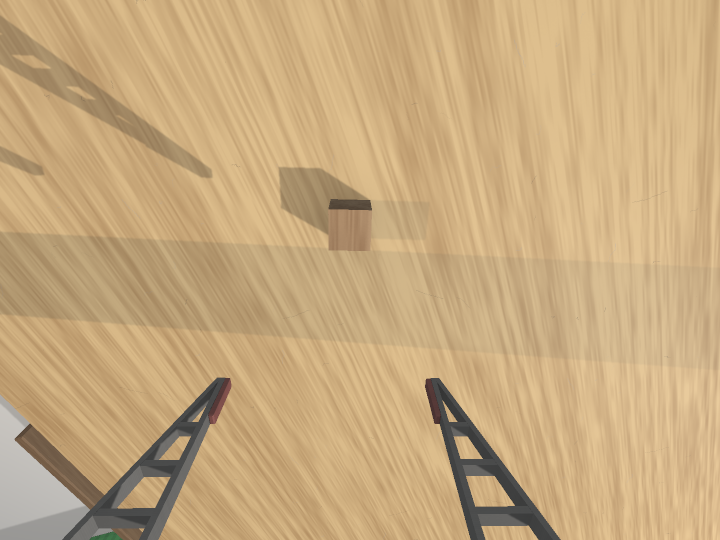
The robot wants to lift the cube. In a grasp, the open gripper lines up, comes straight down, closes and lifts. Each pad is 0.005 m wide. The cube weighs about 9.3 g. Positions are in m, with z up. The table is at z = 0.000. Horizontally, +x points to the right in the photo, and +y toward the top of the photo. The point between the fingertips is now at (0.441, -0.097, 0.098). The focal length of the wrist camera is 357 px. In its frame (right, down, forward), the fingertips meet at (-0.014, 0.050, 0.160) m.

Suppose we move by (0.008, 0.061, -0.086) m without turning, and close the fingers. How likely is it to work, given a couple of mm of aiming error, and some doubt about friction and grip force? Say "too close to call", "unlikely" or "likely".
too close to call
